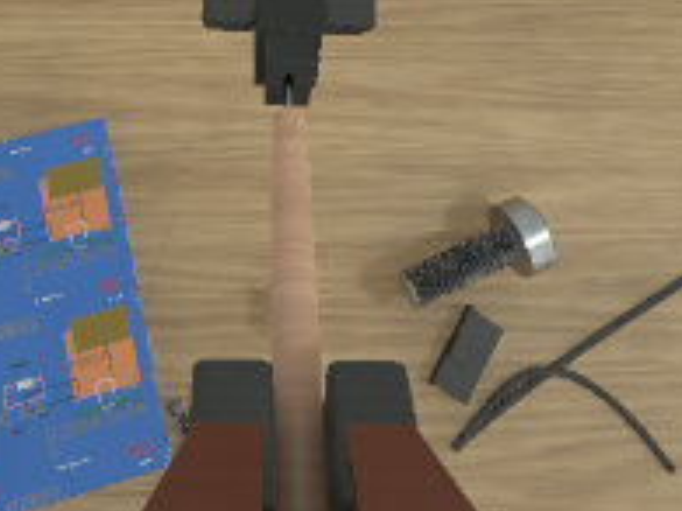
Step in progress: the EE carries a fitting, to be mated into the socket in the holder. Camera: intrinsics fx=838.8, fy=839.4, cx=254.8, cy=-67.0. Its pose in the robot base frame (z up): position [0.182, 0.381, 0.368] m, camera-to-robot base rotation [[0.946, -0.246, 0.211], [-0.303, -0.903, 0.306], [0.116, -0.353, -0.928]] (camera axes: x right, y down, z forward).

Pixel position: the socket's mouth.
(288, 84)
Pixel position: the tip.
(288, 92)
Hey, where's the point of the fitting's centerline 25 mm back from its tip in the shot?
(292, 247)
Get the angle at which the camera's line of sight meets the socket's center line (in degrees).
46
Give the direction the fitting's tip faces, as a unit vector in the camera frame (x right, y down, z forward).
[0.01, -0.67, 0.74]
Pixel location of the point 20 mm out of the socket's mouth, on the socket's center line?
(292, 195)
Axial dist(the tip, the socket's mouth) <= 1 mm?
Yes
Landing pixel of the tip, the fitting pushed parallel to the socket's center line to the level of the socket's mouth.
(288, 90)
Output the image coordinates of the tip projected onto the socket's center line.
(288, 86)
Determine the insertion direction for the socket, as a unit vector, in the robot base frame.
[0.32, 0.78, -0.54]
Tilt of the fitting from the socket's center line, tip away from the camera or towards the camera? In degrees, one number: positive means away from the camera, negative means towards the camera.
-6
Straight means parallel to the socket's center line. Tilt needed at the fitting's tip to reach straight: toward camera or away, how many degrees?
Away, 6°
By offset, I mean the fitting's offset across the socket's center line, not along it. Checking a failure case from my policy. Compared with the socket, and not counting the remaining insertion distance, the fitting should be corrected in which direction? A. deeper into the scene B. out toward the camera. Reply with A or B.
B
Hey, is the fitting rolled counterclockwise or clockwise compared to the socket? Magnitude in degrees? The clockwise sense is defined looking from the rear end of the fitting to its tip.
Can't tell exactly from this view: somewhere between 35° clockwise and 13° counterclockwise. I'd look again from closer, or from another side.
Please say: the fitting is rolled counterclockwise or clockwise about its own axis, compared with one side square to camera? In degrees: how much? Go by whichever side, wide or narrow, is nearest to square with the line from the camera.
Can't tell exactly from this view: probably between 26° clockwise and 22° counterclockwise. I'd look again from closer, or from another side.
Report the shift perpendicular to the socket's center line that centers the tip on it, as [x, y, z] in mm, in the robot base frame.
[0.2, 0.7, 1.0]
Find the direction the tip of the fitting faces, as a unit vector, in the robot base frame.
[0.33, 0.83, -0.45]
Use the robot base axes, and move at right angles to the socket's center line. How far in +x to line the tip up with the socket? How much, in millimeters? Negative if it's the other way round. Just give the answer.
0.2
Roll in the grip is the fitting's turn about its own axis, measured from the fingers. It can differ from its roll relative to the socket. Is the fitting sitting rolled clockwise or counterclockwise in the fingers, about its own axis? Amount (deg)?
Can't tell exactly from this view: somewhere between 9° clockwise and 39° counterclockwise. I'd look again from closer, or from another side.
